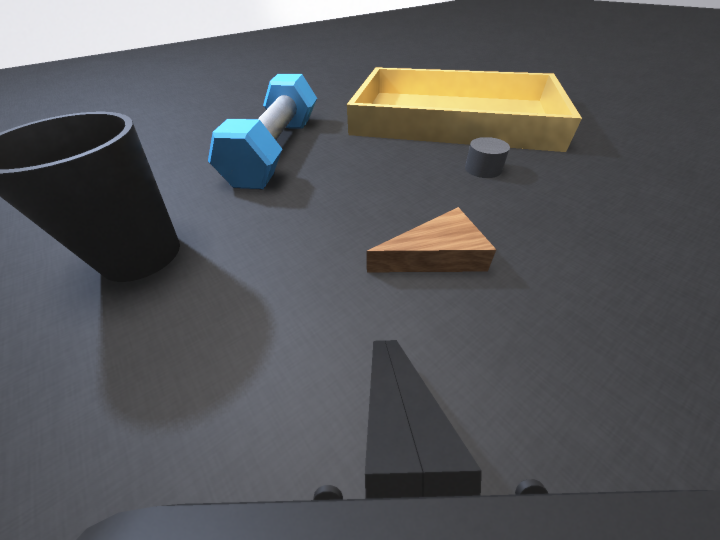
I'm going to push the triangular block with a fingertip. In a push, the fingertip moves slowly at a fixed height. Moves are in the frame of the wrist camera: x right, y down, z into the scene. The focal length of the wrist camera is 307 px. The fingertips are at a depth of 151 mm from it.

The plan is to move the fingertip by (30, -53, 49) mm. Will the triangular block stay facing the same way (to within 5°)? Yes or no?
No
